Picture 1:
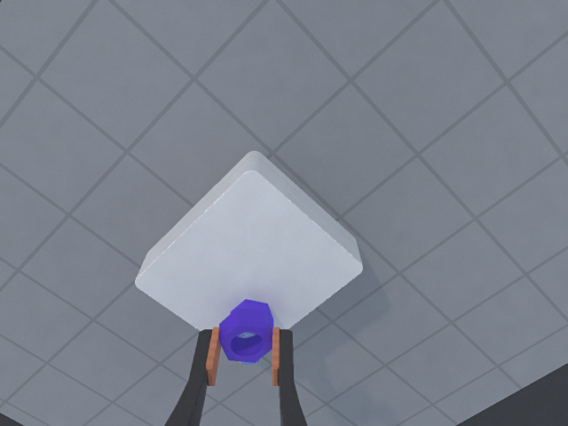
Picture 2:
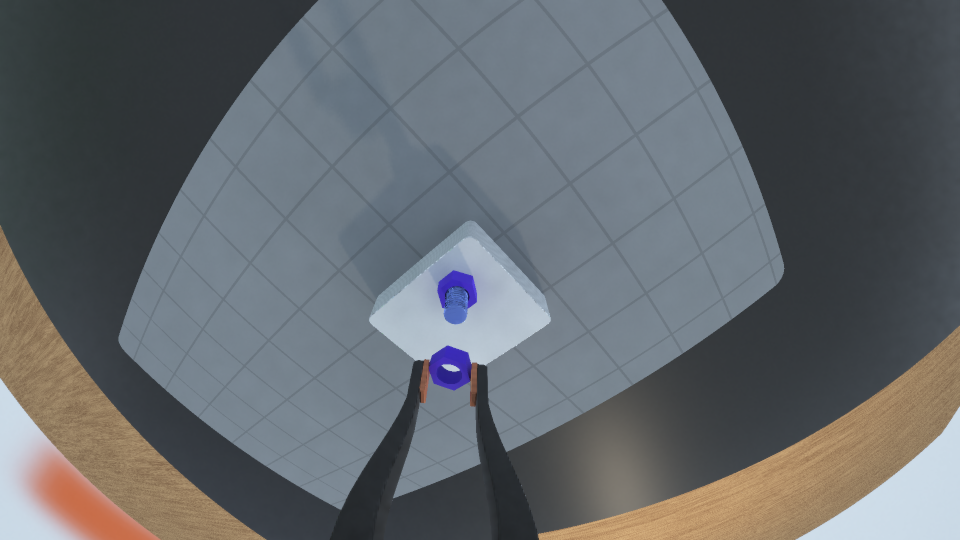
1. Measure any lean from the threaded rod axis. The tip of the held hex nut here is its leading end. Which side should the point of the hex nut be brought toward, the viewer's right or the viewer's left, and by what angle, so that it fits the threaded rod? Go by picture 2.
The viewer's left, 7°
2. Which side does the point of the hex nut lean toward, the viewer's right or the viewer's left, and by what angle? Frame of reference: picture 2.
The viewer's right, 7°
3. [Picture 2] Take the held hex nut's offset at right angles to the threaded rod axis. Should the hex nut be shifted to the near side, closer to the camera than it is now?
Yes
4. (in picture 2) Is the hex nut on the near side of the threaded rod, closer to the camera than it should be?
No
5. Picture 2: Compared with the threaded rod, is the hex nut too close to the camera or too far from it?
Too far
